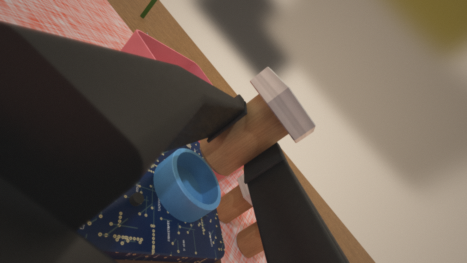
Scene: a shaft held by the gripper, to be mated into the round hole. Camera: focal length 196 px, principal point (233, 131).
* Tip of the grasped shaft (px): (213, 158)
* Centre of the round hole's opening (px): (199, 176)
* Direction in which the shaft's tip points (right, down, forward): [-0.78, 0.58, 0.21]
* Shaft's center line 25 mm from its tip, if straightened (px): (246, 134)

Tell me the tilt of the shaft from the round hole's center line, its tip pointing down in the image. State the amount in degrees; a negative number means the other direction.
0

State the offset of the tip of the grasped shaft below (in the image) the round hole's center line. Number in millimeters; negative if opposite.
-3.9

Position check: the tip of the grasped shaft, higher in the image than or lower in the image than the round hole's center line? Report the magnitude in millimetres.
3.9 mm higher
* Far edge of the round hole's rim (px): (209, 168)
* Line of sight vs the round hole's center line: 60°

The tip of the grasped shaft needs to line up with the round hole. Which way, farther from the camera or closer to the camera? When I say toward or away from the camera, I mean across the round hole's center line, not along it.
Closer

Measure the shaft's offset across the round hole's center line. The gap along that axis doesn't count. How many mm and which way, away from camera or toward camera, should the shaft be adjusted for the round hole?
12.4 mm toward the camera.
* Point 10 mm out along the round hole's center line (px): (212, 166)
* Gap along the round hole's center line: 7.8 mm
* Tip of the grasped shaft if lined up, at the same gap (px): (209, 169)
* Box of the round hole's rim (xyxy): [176, 152, 218, 204]
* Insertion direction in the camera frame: [-0.78, 0.58, 0.24]
